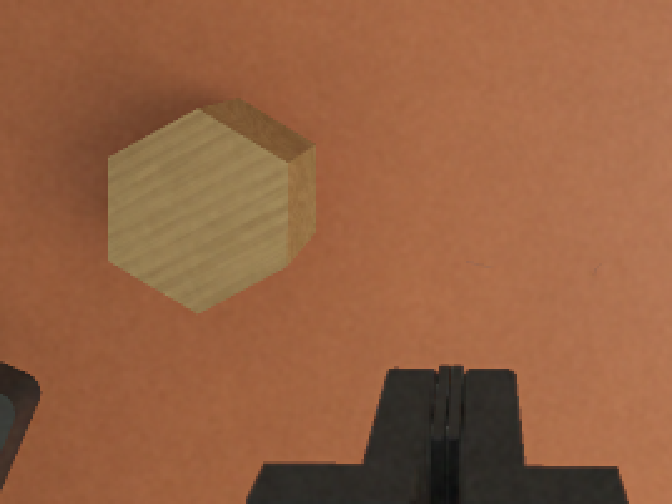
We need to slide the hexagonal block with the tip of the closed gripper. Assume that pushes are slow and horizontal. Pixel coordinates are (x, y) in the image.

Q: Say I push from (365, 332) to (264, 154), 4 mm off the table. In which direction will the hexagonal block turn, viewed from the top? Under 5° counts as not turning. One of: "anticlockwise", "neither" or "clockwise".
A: anticlockwise
